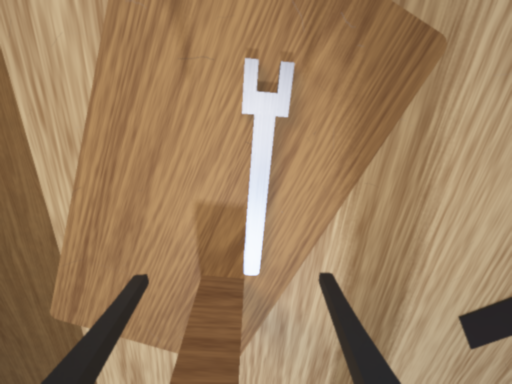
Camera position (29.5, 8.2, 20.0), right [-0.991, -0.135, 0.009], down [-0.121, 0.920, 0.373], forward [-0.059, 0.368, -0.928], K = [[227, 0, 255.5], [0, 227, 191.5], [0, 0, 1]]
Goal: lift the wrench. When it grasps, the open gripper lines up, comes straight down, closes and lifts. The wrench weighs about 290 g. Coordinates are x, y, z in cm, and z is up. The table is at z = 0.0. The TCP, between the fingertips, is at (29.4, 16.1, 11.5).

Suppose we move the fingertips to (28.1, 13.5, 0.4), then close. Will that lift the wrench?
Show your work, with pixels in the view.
Open fingertips: (215, 166) and (306, 166)
Their height above the table: 0.4 cm
Way in: clear.
The fingers overlap it by 0.5 cm from their tips.
Width at the pads: 1.6 cm
Once gripped, the pads press on it about 5° from head-on.
Weight: about 290 g
Center of mass: (259, 175), 0.8 cm horizontally from the middle of where it's gripped
The pads can hold that.
Answer: Yes

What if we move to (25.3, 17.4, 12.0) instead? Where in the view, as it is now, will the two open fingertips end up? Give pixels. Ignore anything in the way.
(230, 315) and (397, 313)

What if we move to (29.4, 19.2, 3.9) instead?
(188, 242) and (286, 241)

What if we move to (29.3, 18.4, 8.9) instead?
(169, 277) and (301, 276)

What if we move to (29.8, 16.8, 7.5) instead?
(169, 241) and (294, 240)
